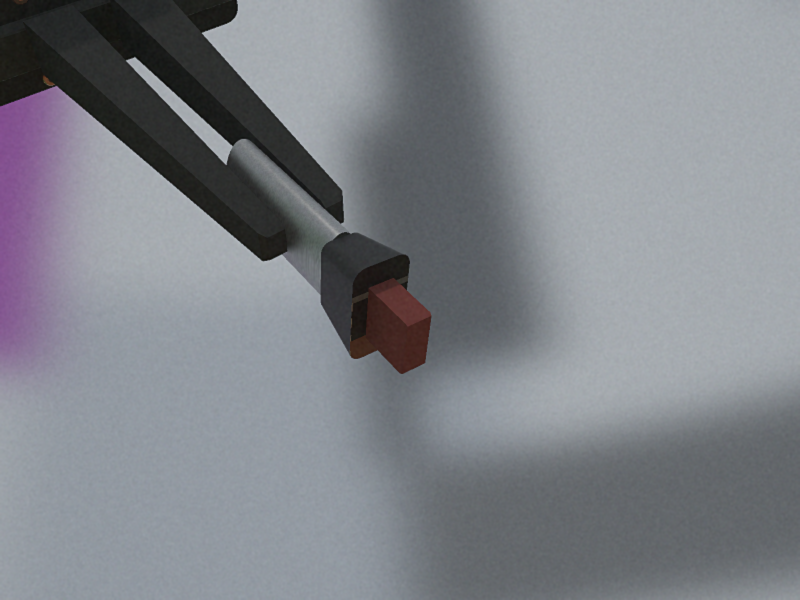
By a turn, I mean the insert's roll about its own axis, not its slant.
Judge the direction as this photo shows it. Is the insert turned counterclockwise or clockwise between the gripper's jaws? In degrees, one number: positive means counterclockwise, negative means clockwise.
-8
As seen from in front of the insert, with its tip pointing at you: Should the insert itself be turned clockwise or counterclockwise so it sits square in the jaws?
counterclockwise
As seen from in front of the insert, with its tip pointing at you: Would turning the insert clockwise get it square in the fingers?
no
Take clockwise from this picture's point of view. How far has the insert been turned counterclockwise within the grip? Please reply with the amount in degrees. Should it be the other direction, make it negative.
-8
